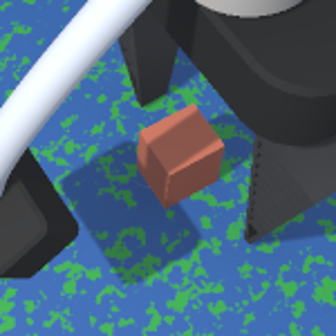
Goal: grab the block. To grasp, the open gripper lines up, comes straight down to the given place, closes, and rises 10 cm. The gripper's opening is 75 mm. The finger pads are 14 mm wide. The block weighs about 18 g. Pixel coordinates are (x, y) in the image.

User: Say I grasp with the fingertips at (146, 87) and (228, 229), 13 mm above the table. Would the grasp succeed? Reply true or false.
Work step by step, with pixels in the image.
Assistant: Way in: clear.
The fingers overlap it by 20 mm from their tips.
Width at the pads: 24 mm
Once gripped, the pads press on it head-on.
Weight: about 18 g
Center of mass: (179, 157), 4 mm horizontally from the middle of where it's gripped
The pads can hold that.
Answer: true
